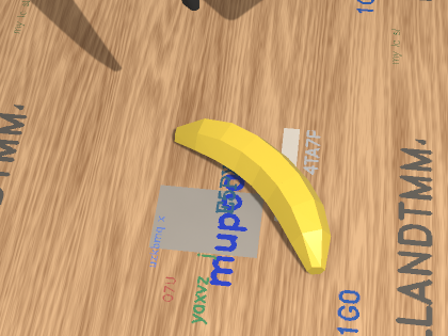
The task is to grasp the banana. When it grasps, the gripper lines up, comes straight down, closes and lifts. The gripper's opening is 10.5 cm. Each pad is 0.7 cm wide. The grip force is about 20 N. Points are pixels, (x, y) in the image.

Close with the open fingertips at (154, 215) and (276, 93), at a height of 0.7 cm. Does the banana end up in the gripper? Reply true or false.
true
